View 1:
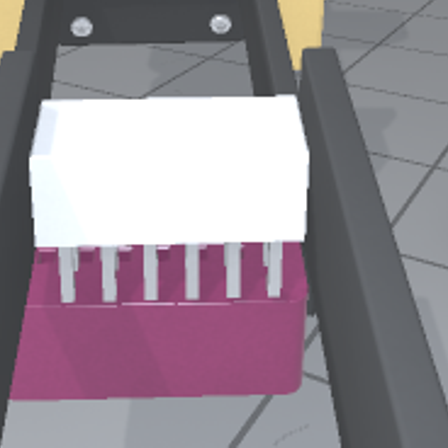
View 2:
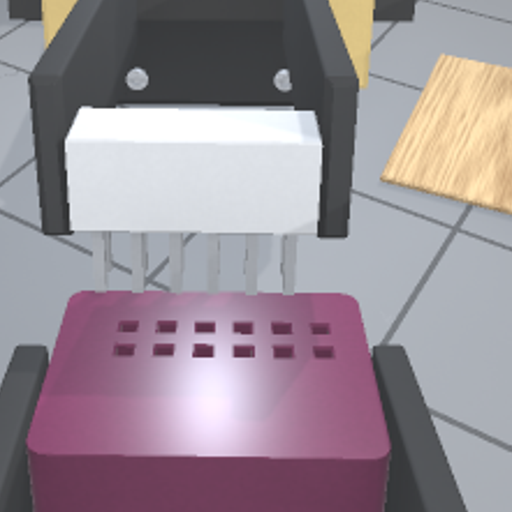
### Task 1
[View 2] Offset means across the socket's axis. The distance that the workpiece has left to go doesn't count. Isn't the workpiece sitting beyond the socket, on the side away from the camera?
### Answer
Yes
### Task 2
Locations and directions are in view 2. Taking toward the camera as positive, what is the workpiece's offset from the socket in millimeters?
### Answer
-9.9 mm
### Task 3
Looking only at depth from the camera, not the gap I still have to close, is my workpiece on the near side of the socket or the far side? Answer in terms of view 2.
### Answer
It's on the far side.
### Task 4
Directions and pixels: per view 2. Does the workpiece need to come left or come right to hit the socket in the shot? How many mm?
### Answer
Right, 3.8 mm
